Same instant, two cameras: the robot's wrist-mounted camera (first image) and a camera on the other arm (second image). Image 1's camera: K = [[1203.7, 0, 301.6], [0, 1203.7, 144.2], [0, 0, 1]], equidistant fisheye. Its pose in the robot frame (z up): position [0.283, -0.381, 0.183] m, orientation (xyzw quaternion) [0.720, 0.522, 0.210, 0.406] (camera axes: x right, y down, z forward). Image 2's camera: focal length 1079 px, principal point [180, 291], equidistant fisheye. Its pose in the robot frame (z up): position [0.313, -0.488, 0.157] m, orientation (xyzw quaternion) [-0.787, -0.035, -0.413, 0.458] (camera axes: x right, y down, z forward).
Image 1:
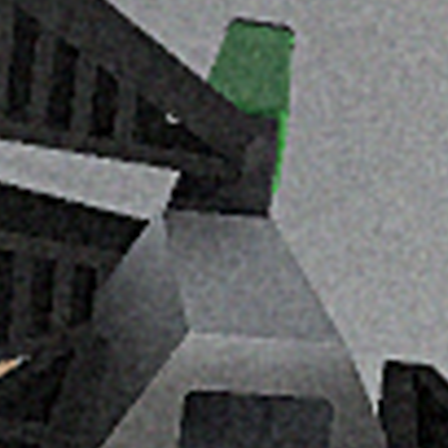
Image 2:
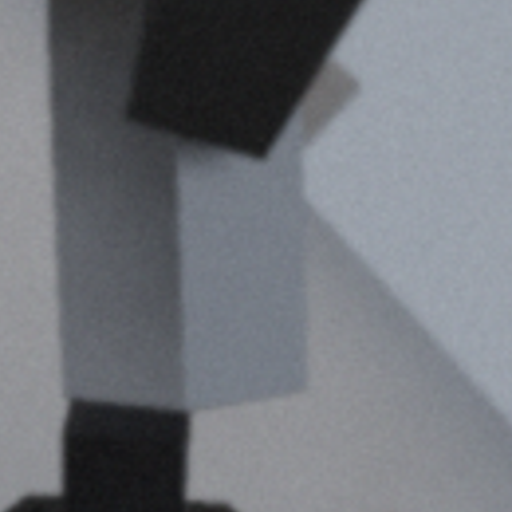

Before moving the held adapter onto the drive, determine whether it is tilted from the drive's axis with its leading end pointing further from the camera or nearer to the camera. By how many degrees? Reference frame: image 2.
Nearer, 9.3°
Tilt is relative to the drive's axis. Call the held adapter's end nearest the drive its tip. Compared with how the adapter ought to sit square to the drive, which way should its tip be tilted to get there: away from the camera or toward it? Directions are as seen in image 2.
Away from the camera
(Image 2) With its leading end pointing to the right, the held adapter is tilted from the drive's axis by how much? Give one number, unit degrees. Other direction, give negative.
4.1
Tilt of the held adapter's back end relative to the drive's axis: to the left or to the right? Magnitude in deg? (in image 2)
Left, 4.1°
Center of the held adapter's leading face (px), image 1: [205, 305]
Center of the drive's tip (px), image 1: [212, 252]
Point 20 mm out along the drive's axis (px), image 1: [194, 337]
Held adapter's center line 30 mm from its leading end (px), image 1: [246, 444]
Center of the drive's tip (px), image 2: [128, 411]
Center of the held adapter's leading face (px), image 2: [185, 381]
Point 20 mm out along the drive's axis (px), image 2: [136, 154]
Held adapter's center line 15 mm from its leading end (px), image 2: [178, 184]
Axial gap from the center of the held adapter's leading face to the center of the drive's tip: 2.7 mm
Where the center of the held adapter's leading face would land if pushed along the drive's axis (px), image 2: [183, 414]
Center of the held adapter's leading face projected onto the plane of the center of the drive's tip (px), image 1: [207, 295]
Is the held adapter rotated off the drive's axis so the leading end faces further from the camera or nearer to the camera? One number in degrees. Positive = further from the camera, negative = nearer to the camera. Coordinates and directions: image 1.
5.0
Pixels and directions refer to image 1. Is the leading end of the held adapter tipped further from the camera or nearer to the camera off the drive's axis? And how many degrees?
Further, 5.0°
